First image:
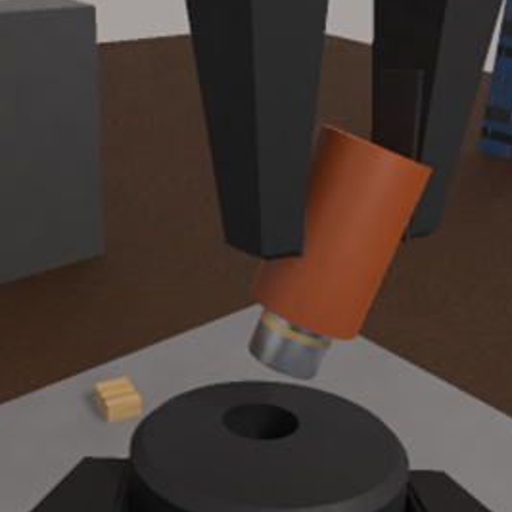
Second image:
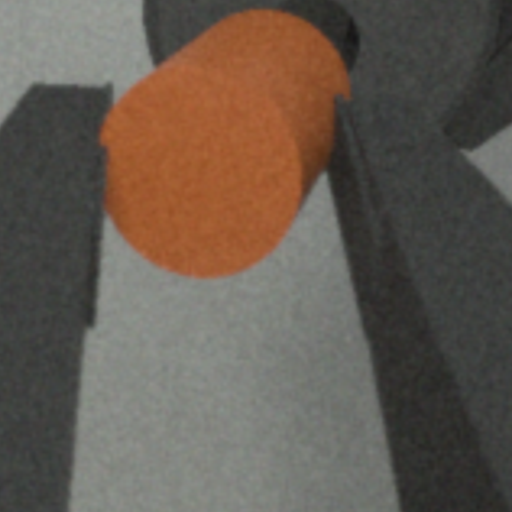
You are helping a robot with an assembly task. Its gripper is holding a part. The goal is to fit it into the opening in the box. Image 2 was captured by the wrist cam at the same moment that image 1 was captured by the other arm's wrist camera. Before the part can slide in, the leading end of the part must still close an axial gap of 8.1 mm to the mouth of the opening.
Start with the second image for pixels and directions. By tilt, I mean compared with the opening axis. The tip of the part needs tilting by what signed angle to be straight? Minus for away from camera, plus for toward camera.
+13°
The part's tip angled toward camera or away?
away
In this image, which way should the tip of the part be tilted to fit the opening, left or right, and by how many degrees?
Left, 14 degrees
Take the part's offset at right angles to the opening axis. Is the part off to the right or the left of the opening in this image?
The left
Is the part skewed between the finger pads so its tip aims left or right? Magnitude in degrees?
17° right
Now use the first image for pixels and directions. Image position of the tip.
(281, 361)
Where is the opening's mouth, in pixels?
(260, 420)
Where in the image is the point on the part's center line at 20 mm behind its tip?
(338, 231)
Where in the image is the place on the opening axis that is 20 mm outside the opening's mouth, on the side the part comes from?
(270, 286)
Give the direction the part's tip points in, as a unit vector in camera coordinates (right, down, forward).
[-0.38, 0.90, 0.22]
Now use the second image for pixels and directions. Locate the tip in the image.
(281, 77)
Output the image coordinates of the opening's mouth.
(308, 44)
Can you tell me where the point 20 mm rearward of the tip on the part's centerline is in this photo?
(234, 129)
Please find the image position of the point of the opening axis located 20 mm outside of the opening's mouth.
(332, 124)
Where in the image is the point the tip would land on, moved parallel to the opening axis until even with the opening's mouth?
(274, 48)
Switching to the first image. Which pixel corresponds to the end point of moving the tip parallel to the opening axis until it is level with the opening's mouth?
(277, 413)
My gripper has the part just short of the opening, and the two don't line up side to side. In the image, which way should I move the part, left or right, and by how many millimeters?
Left, 2.3 mm
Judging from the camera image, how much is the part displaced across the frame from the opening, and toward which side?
2.3 mm toward the right
